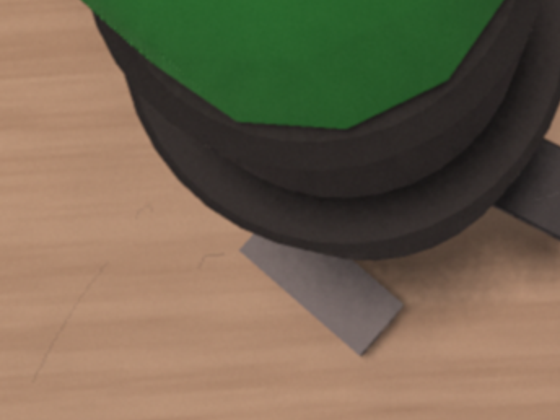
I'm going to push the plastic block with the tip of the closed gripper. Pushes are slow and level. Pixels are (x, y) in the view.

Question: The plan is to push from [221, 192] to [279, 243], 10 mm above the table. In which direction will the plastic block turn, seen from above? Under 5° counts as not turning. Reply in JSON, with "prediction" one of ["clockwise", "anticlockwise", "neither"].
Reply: {"prediction": "neither"}
